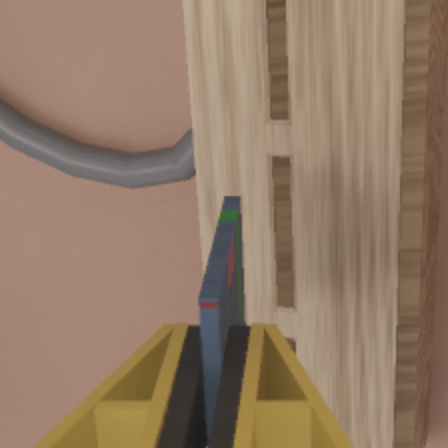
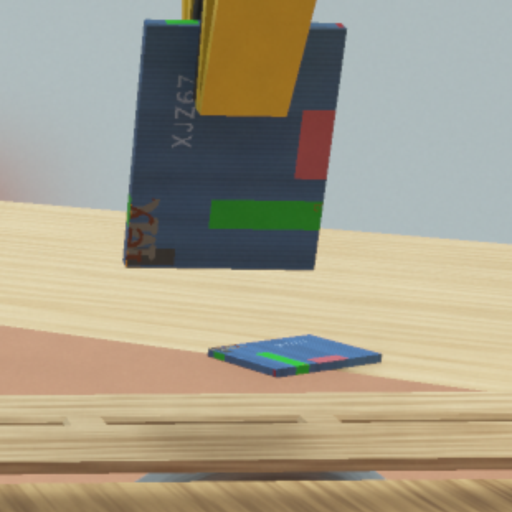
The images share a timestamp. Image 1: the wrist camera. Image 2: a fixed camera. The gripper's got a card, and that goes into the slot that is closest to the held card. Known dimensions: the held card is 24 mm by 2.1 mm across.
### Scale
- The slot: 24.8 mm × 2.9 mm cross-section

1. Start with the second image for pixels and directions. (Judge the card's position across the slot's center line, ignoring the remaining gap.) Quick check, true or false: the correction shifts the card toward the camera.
True
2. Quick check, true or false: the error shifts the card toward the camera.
False
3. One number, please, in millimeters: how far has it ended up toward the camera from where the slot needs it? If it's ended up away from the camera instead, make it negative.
-1.0 mm
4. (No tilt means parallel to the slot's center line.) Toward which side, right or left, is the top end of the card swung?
right
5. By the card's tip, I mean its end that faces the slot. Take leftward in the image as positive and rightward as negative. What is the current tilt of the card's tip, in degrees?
4°
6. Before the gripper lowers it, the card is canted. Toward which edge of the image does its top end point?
Right
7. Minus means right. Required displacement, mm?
1.2 mm
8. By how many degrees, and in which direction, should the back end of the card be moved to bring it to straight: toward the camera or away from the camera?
14°, away from the camera
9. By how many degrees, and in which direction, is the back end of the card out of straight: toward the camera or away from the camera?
14°, toward the camera
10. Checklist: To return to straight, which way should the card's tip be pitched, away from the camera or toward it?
The tip should be pitched 14° toward the camera.
